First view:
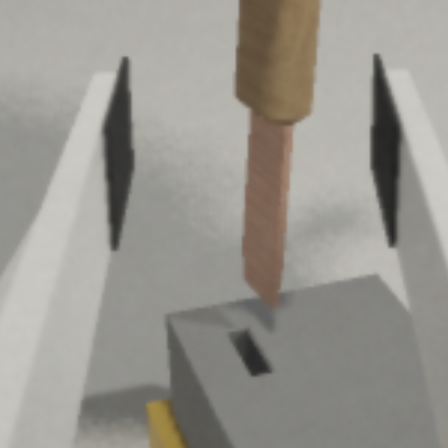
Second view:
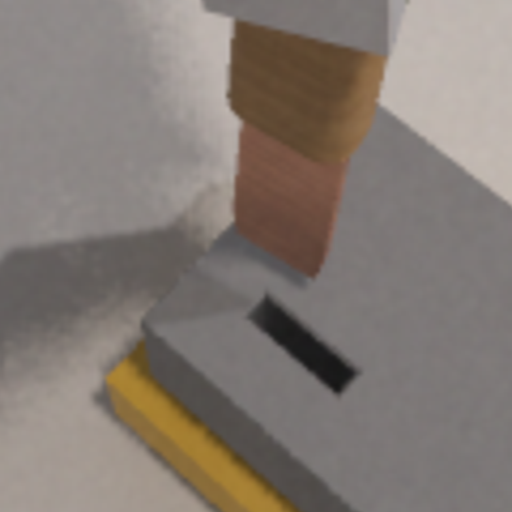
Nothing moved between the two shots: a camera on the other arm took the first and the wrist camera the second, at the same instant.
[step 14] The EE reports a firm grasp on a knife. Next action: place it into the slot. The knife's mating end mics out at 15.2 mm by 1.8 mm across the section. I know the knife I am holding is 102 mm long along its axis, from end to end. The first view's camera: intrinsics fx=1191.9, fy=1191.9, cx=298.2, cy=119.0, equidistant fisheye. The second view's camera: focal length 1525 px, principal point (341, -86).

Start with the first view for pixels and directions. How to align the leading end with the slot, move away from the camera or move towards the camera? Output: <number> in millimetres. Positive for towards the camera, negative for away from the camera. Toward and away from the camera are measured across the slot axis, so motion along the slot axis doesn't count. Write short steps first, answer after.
The first view: leading end at (259, 293), slot at (248, 350)
The second view: leading end at (276, 254), slot at (300, 343)
Let g be the gap along the axis, d the offset away from the first view's camera, and s the offset to the right in the first view
s ≈ 2.7 mm
In the first view it looks 12.1 mm out along the axis: 0.83 g + 0.56 d = 12.1
In the second view it looks 12.4 mm out along the axis: 0.3 g + 0.78 d + 0.55 s = 12.4
Solving: g = 6.9 mm, d = 11.3 mm
So: 11.3
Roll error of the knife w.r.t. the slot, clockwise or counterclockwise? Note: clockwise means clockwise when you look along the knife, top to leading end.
counterclockwise
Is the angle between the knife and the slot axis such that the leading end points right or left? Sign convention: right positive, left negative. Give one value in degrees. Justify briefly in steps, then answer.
Leading end at (259, 293)
50 mm back along its center line: (274, 74)
If it were straight, that would be at (253, 75)
The difference has a component of 21.0 px right
At about 5.07 px/mm, that's 21.0 / 5.07 = 4.1 mm
Its top leans asin(4.1 / 50) = 5° that way, so its leading end points left
So: -5
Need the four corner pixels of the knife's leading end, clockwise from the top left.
(243, 279), (247, 278), (276, 308), (272, 309)
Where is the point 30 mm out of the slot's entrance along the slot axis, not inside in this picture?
(244, 224)
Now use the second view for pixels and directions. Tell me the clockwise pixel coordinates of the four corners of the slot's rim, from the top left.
(265, 293), (356, 371), (337, 394), (246, 315)
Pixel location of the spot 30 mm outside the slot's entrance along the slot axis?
(304, 270)
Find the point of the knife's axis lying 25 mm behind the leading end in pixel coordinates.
(289, 176)
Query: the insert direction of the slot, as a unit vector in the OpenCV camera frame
[-0.04, 0.55, 0.83]
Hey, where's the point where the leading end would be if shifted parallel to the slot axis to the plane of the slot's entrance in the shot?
(276, 271)
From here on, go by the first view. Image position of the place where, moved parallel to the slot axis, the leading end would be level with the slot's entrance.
(260, 321)
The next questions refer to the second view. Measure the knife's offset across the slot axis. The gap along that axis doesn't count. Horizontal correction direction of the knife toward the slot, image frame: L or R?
R
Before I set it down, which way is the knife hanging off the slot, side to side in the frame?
Left
